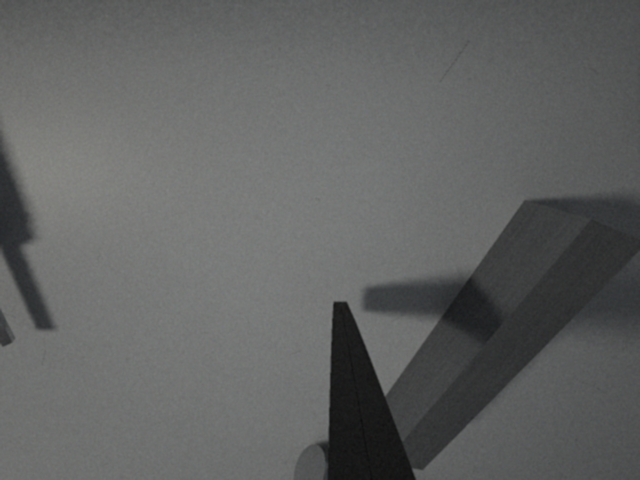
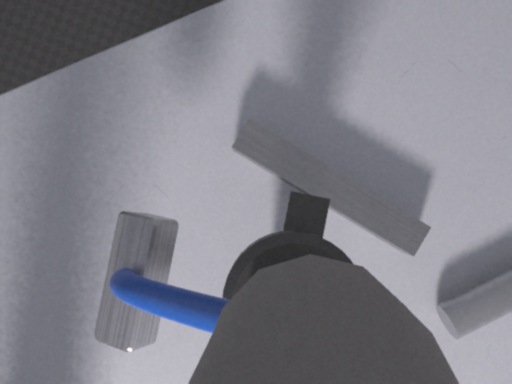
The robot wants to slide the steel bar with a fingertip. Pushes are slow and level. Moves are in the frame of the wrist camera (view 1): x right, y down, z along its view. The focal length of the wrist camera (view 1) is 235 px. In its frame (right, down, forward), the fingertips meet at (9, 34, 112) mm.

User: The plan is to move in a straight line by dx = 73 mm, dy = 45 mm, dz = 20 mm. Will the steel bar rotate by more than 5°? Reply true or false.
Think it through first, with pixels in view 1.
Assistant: The push goes from (339, 312) to (467, 382).
In view 1, it goes mostly right.
The center of mass is at (466, 355). Projected to the push's height, it's at (462, 349).
The push's line passes below the center of mass.
Pushing right, below the center of mass, turns it counterclockwise.
Answer: true

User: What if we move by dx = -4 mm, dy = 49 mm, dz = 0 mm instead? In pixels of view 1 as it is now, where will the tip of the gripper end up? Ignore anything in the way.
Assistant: (329, 416)

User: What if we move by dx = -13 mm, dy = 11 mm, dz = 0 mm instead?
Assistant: (312, 335)
